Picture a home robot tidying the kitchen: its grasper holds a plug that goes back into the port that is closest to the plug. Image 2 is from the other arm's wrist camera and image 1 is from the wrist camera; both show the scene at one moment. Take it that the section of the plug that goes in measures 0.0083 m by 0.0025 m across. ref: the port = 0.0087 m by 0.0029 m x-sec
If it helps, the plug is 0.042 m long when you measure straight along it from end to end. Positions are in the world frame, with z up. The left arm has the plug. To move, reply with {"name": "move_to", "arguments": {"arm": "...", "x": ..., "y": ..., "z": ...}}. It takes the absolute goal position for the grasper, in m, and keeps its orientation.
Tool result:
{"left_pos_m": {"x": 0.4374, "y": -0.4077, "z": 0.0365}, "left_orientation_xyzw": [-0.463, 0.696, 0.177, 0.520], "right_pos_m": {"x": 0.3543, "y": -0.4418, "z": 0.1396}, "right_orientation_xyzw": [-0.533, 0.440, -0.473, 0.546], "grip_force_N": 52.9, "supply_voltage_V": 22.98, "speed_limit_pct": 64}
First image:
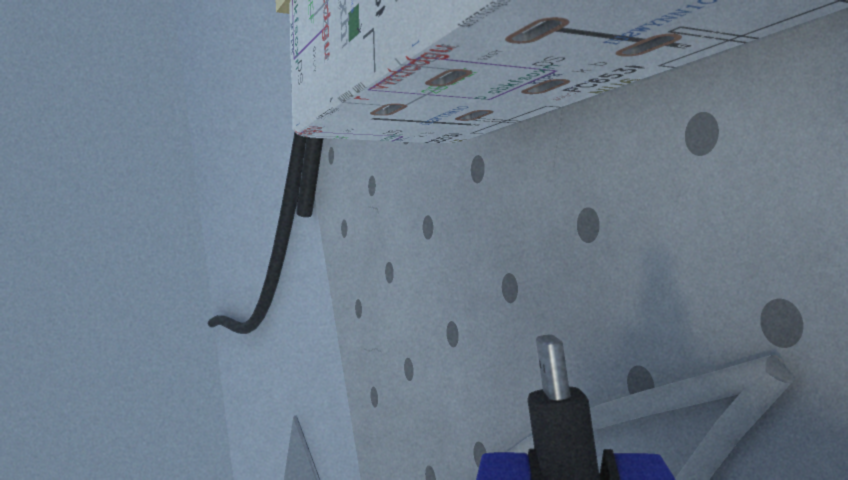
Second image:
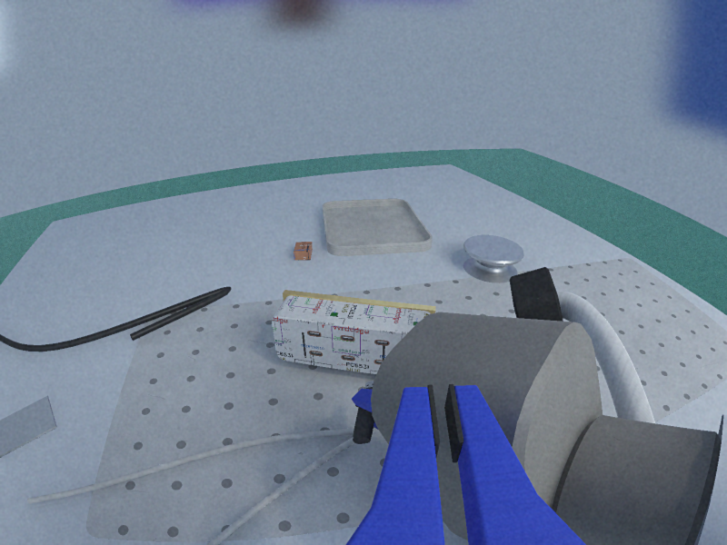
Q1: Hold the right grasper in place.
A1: {"name": "move_to", "arguments": {"arm": "right", "x": 0.3543, "y": -0.4418, "z": 0.1396}}
